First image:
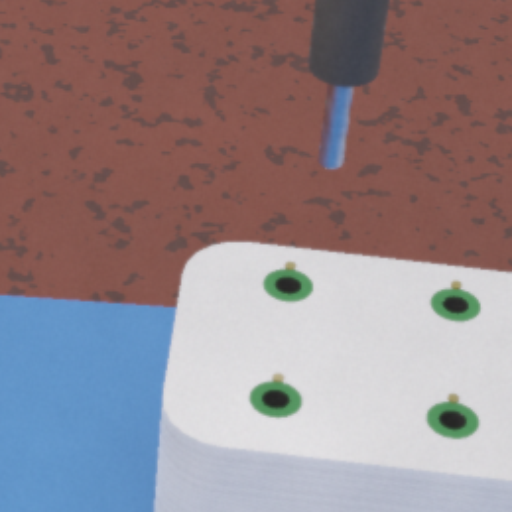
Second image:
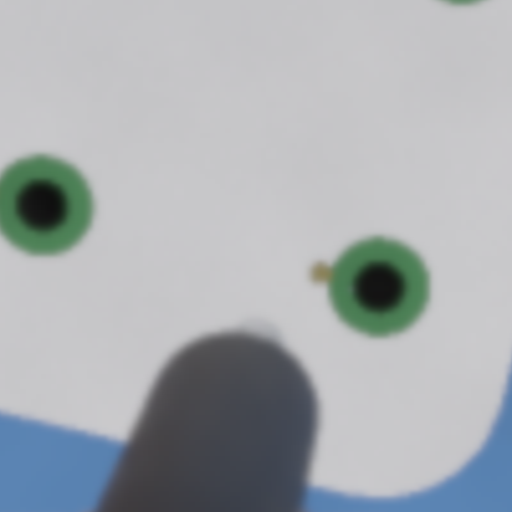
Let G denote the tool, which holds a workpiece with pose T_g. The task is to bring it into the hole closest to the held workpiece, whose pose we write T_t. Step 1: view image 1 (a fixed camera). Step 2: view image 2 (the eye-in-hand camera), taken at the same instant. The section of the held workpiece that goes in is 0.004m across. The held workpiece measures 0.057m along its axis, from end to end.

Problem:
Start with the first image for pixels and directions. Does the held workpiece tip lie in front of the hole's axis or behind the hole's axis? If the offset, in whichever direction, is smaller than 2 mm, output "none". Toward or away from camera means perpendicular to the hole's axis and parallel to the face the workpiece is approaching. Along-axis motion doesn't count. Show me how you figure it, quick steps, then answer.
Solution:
The first image: tip at (330, 163), hole at (275, 399)
The second image: tip at (257, 344), hole at (379, 287)
Let g be the gap along the axis, d the offset away from the first image's camera, and s the offset to the right in the first image
s ≈ 3.7 mm
In the first image it looks 37.2 mm out along the axis: 0.73 g + 0.68 d = 37.2
In the second image it looks -7.8 mm across the axis (right is positive): -0.99 d + 0.12 s = -7.8
Solving: g = 43.2 mm, d = 8.3 mm
Answer: Behind
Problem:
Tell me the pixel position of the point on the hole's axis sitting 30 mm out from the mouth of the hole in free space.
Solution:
(293, 259)
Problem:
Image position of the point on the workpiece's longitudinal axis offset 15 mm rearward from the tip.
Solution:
(341, 83)
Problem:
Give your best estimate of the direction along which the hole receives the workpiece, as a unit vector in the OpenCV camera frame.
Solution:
[-0.07, 0.69, 0.72]
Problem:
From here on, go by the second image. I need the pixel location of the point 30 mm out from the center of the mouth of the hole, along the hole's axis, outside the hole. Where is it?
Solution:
(366, 376)
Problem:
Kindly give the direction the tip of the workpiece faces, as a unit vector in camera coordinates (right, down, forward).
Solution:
[0.00, -0.23, 0.97]
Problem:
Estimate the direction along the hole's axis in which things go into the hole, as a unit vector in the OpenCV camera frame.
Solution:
[0.00, -0.23, 0.97]
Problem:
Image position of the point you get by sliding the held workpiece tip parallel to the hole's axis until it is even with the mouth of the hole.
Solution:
(296, 221)
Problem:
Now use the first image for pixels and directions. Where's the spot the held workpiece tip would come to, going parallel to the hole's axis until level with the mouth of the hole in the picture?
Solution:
(302, 369)
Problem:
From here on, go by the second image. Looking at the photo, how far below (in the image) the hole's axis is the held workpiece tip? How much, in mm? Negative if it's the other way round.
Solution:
-5.7
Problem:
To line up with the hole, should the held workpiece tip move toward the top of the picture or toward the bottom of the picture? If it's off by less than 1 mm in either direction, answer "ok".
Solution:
Down
